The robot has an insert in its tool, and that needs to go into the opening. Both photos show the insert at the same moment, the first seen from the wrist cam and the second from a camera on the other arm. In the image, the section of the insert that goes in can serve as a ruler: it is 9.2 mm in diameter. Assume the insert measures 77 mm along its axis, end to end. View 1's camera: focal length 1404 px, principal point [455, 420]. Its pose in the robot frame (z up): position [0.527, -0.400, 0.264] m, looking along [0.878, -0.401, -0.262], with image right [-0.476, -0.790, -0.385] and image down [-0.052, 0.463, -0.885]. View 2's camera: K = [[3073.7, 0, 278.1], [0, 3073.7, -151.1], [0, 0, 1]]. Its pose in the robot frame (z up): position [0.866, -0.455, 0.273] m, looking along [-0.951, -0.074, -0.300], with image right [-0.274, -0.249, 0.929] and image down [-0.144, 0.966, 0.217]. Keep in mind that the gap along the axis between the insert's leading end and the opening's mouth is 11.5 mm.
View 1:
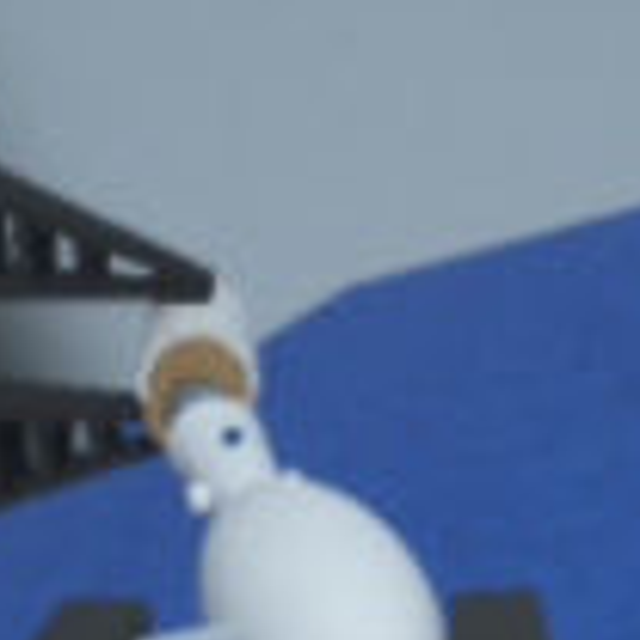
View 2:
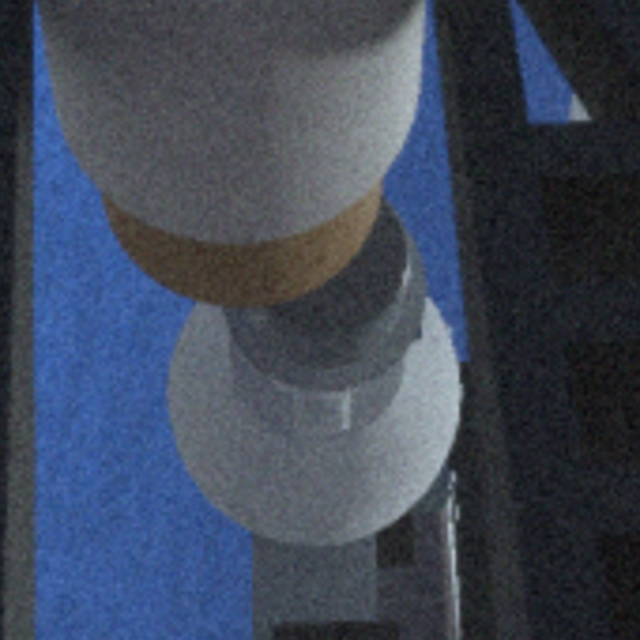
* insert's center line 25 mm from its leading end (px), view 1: [240, 485]
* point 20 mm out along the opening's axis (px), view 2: [248, 314]
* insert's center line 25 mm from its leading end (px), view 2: [320, 326]
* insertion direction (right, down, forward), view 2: [-0.01, -0.49, -0.87]
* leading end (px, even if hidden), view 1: [196, 412]
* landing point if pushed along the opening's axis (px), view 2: [327, 170]
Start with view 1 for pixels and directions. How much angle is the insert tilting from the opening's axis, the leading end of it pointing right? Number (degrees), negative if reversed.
-11.7
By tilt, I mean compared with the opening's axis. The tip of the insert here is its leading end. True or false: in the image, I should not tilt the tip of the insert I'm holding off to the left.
True
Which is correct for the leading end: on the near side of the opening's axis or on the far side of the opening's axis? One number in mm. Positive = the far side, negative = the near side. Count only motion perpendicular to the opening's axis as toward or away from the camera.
-4.4
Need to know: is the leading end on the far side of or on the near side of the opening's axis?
near side
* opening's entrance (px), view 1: [198, 411]
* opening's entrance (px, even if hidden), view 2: [241, 174]
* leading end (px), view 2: [326, 254]
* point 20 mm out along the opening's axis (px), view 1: [198, 467]
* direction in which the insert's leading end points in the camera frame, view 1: [-0.36, -0.35, 0.86]
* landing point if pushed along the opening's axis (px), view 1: [196, 382]
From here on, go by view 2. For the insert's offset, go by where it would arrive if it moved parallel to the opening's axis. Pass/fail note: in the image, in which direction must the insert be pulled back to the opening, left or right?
Left
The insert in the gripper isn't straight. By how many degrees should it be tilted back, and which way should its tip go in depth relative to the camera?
11.7°, tip away from the camera
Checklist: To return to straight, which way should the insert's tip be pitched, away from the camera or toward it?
The tip should be pitched 11.7° away from the camera.
